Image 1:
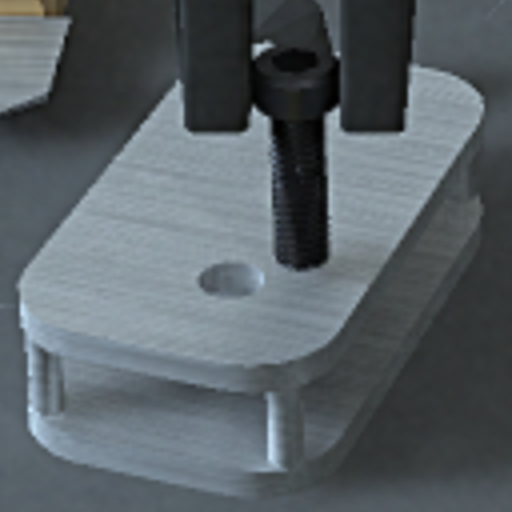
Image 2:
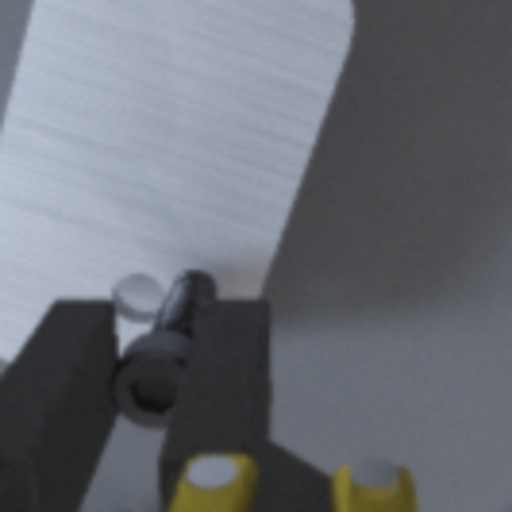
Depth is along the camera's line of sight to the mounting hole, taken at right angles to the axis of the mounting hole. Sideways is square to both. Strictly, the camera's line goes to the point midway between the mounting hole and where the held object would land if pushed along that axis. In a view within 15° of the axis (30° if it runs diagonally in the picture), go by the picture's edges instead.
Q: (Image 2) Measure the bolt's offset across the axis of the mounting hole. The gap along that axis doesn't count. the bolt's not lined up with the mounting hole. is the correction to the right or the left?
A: to the left
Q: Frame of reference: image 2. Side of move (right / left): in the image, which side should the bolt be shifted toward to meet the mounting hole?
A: Left
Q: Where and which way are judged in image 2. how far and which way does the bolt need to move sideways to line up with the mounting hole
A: 8.0 mm left
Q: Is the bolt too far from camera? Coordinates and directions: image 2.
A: No
